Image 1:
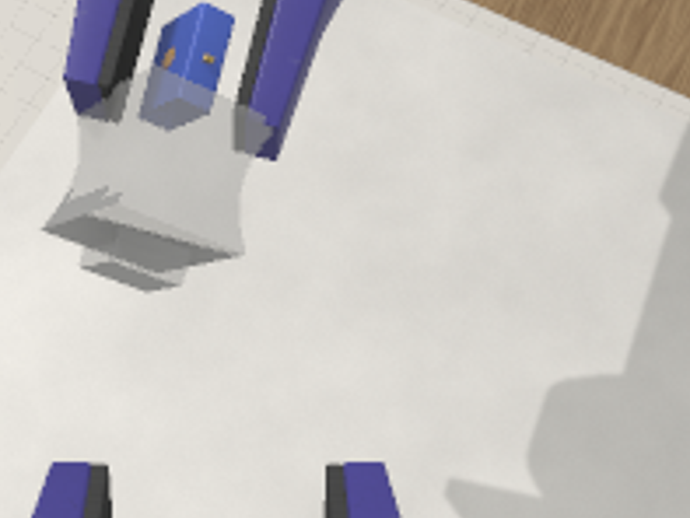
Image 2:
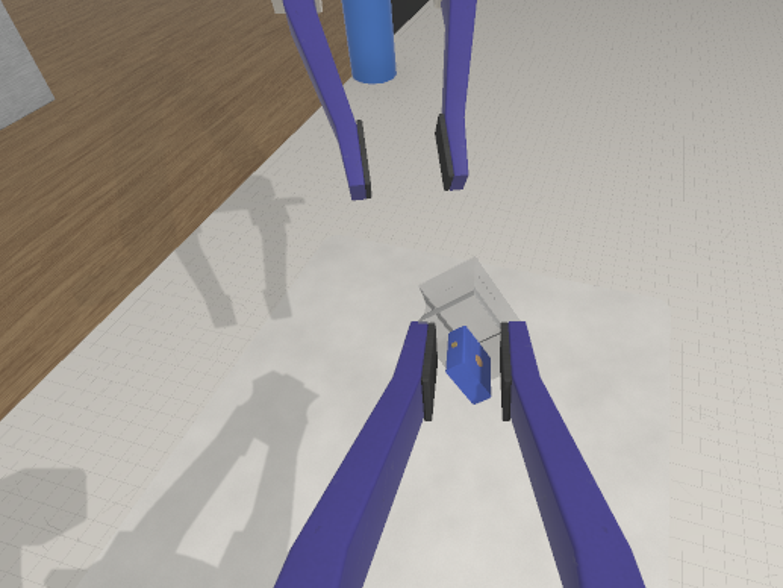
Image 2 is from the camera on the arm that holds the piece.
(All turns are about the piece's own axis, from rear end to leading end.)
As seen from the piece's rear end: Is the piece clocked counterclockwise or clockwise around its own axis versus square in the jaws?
counterclockwise
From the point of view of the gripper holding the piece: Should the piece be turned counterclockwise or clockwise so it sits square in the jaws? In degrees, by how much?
clockwise, 31 degrees
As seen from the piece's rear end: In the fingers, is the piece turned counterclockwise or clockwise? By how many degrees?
counterclockwise, 31 degrees
